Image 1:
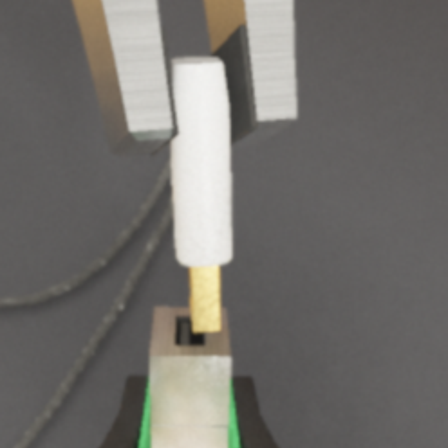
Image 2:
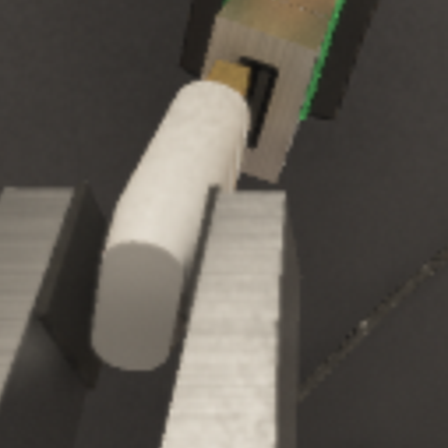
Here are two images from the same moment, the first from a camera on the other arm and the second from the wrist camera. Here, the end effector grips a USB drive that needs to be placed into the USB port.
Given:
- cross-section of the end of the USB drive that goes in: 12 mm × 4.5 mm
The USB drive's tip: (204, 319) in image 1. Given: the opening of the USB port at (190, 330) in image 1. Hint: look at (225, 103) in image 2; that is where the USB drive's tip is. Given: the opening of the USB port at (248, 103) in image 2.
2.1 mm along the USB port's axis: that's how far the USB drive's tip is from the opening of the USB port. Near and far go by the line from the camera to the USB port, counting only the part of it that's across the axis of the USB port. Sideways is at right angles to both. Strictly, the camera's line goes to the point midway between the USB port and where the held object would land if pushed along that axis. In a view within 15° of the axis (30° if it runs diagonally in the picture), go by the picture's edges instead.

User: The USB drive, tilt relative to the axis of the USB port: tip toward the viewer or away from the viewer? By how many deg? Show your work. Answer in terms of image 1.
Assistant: Tip at (204, 319)
30 mm back along its center line: (198, 135)
If it were straight, that would be at (207, 136)
The difference has a component of 1.7 px away from the viewer
At about 1.3 px/mm, that's 1.7 / 1.3 = 1.3 mm
Its tail end leans asin(1.3 / 30) = 2° that way, so its tip points toward the viewer
So: 2° toward

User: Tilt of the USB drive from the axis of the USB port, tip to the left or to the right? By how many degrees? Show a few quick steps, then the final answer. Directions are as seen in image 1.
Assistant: Tip at (204, 319)
30 mm back along its center line: (198, 135)
If it were straight, that would be at (207, 136)
The difference has a component of 9.4 px to the left
At about 6.57 px/mm, that's 9.4 / 6.57 = 1.4 mm
Its tail end leans asin(1.4 / 30) = 3° that way, so its tip points to the right
So: 3° right

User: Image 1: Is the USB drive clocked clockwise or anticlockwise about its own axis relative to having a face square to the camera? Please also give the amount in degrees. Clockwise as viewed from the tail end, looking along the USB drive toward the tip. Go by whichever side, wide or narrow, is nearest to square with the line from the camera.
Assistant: 3° anticlockwise

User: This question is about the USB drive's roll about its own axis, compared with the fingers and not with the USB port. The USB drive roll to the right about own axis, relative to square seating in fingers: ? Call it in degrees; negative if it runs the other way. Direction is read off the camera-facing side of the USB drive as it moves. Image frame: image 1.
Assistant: -16

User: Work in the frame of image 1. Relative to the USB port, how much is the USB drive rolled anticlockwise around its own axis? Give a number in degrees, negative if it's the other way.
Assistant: 3
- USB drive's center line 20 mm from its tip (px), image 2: (189, 187)
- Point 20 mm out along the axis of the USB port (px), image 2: (209, 176)
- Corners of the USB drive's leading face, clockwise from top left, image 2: (216, 57), (252, 68), (234, 146), (200, 137)
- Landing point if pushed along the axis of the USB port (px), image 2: (229, 97)
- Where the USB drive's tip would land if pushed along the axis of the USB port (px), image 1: (204, 330)
